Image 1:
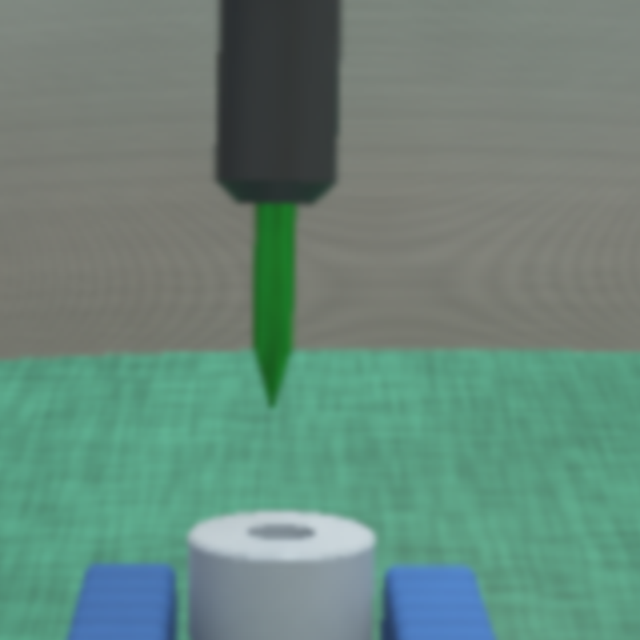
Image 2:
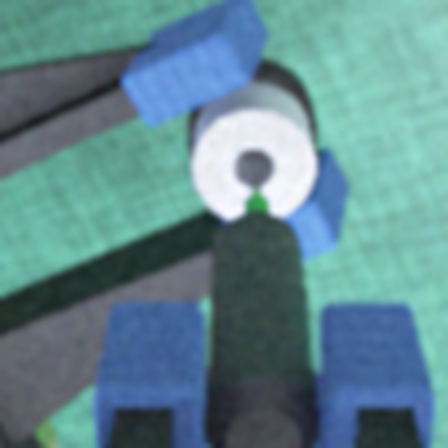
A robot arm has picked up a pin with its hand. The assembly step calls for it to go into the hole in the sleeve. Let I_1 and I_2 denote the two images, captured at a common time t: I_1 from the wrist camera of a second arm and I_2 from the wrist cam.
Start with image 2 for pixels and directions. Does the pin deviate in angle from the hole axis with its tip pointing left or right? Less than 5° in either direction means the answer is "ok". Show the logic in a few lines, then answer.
Tip at (256, 189)
50 mm back along its center line: (261, 378)
If it were straight, that would be at (266, 376)
The difference has a component of 5.6 px left
At about 10.29 px/mm, that's 5.6 / 10.29 = 0.5 mm
Its rear end leans asin(0.5 / 50) = 1° that way, so its tip points right
Answer: ok
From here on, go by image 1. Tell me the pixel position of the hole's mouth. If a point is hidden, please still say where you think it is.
(281, 532)
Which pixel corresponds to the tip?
(271, 407)
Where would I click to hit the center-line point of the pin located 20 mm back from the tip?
(276, 183)
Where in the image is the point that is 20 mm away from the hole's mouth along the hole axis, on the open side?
(285, 311)
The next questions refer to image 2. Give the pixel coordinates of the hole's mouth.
(254, 168)
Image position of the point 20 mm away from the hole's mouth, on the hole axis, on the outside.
(256, 222)
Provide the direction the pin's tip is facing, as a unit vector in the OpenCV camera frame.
[-0.04, -0.49, 0.87]
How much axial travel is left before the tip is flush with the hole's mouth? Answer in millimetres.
11.4 mm
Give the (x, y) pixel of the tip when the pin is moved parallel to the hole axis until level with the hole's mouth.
(254, 160)
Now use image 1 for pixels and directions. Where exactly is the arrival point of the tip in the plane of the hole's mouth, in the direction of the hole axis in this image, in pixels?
(270, 530)
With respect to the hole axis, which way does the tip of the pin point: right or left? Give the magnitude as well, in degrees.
0°
